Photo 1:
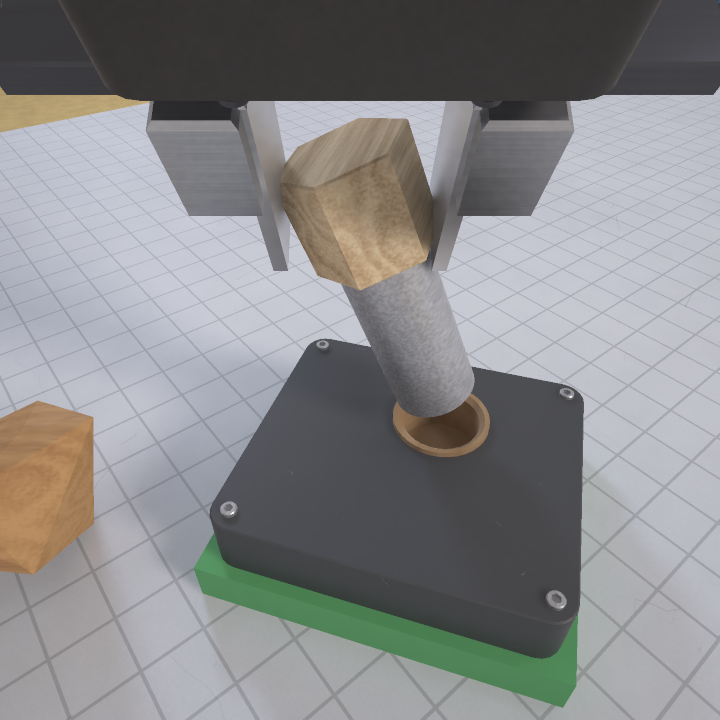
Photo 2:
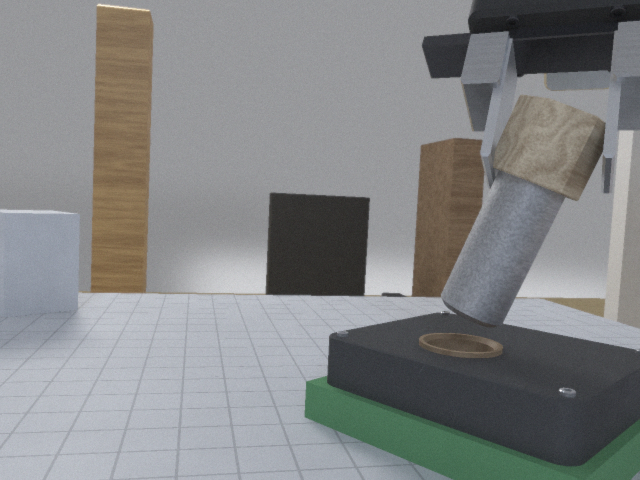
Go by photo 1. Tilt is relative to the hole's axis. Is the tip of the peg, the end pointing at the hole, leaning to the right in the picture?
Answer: Yes
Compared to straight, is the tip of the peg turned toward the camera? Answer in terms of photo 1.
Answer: No
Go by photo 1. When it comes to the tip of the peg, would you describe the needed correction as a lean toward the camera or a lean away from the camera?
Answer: Toward
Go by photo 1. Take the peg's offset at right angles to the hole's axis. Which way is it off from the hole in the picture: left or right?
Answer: Left
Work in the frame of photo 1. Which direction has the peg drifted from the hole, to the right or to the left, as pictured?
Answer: It has drifted to the left.
